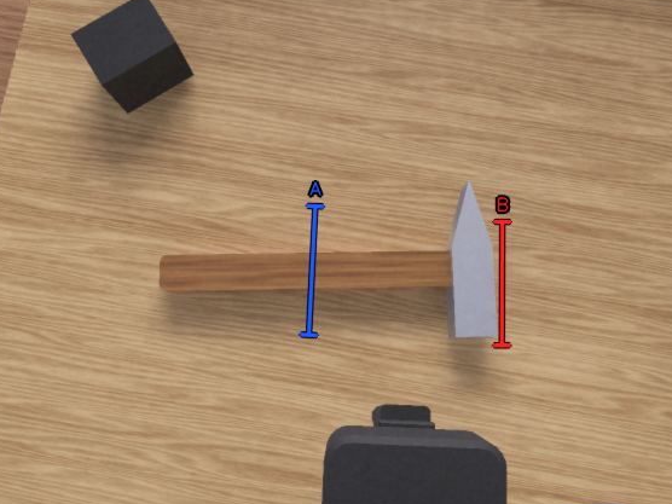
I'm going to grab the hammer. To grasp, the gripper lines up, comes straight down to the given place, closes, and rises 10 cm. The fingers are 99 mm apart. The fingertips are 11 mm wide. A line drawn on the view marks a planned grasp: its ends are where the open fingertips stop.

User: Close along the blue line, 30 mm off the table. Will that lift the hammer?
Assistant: No.
